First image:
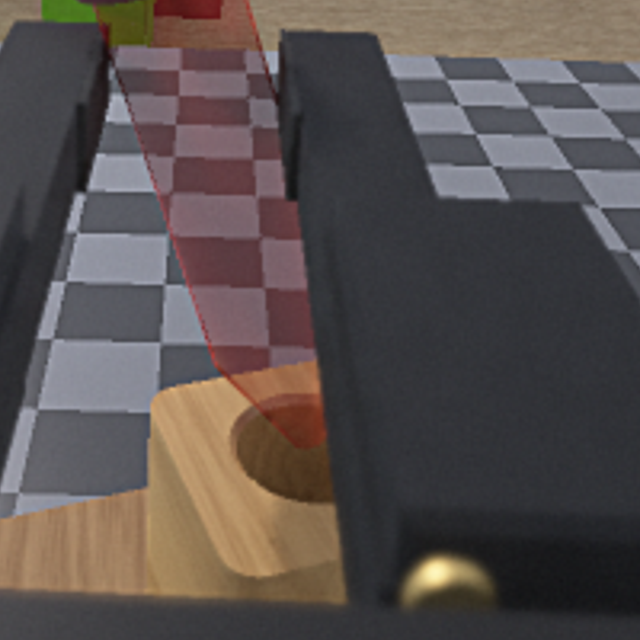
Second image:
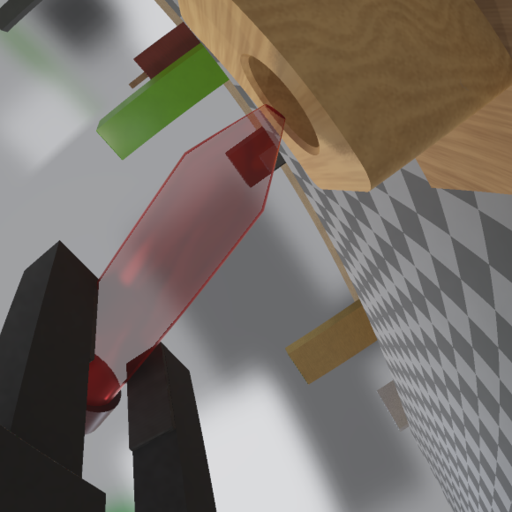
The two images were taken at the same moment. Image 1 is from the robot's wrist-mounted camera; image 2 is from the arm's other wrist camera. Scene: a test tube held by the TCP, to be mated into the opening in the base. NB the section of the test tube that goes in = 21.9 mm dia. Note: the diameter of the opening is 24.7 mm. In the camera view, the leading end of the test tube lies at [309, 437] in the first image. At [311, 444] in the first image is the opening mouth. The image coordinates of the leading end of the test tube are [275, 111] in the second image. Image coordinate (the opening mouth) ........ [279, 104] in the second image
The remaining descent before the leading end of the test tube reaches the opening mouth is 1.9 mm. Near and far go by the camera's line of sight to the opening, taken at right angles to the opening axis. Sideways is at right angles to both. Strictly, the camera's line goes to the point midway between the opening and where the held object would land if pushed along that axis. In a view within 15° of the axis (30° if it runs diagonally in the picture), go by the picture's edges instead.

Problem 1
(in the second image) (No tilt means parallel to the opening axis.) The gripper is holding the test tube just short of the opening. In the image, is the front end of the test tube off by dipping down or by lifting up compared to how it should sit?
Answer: up

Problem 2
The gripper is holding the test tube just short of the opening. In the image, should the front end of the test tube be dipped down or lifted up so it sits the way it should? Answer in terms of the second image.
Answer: down
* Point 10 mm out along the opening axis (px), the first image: [314, 392]
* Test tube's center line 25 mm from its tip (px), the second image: [211, 199]
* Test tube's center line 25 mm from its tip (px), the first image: [268, 310]

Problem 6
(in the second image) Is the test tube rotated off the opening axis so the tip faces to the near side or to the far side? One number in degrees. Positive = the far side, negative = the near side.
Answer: -4.1
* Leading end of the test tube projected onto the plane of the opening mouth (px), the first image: [308, 446]
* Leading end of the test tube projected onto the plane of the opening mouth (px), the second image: [281, 107]
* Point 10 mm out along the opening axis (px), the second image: [244, 129]

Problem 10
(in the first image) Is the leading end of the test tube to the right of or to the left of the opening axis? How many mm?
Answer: 0 mm

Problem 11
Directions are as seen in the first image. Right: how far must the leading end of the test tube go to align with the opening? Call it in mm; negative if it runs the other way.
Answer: 0

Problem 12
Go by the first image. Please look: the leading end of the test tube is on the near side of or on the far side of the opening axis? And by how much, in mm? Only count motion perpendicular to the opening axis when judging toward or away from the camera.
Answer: 1 mm to the near side
